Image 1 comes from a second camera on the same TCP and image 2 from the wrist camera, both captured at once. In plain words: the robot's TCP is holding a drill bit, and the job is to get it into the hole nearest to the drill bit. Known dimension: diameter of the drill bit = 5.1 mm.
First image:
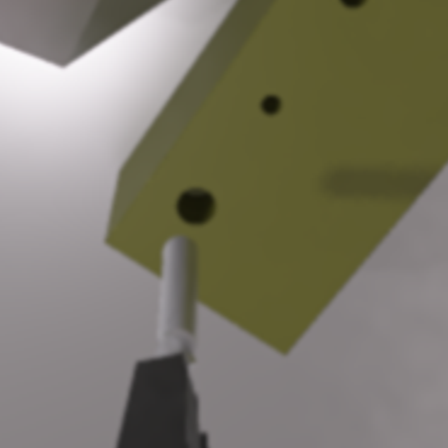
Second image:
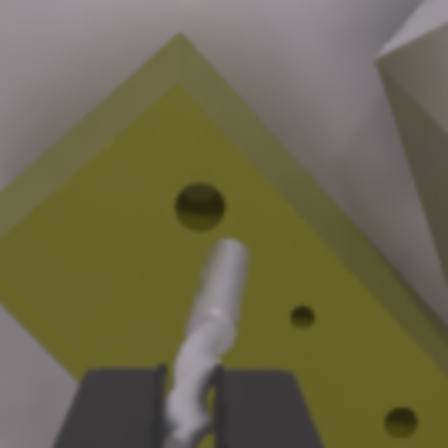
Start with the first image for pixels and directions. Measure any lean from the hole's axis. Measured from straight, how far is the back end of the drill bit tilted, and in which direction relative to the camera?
5°, away from the camera
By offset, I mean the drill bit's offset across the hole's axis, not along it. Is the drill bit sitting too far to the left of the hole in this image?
Yes
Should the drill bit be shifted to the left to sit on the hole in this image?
No
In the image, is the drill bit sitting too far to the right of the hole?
No
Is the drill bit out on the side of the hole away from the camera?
No
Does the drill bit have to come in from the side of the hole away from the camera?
No
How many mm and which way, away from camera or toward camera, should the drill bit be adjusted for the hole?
2.9 mm away from the camera.
